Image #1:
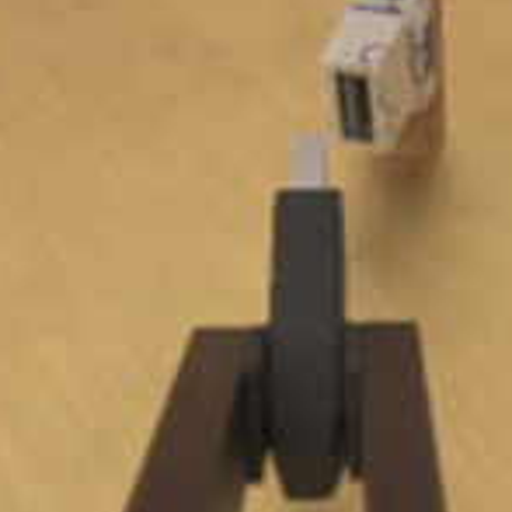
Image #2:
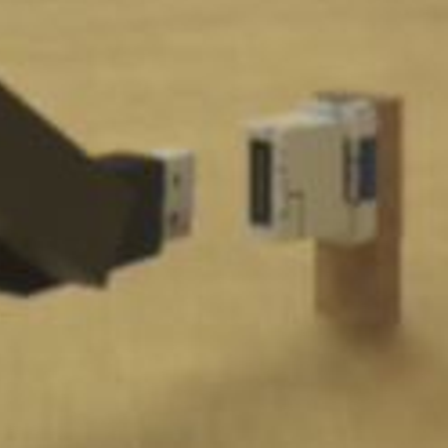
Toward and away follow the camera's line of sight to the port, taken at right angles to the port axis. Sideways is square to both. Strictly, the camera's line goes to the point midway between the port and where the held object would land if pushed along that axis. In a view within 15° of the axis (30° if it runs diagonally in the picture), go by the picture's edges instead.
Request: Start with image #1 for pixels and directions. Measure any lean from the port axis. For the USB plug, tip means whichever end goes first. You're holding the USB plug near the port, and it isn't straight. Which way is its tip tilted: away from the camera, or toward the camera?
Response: away
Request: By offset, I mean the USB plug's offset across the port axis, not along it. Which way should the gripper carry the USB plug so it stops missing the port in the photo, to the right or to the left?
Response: It should carry it to the right.
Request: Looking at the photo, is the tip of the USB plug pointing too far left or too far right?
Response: It's pointing too far left.
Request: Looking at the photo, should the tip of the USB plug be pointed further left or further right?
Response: It should be pointed further right.
